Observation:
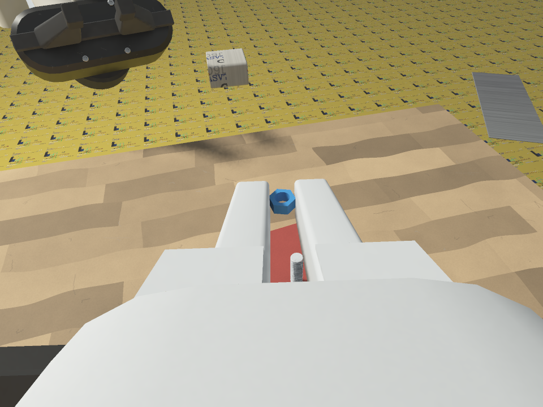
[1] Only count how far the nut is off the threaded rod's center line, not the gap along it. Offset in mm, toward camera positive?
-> -2.6 mm
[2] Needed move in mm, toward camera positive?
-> 2.6 mm
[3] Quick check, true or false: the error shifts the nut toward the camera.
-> False
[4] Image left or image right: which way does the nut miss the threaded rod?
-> Image left
